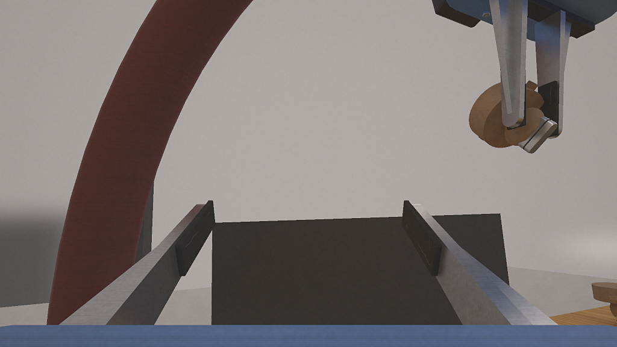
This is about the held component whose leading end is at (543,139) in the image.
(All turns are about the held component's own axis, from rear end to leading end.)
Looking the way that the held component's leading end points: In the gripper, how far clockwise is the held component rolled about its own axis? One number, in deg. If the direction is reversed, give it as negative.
-7
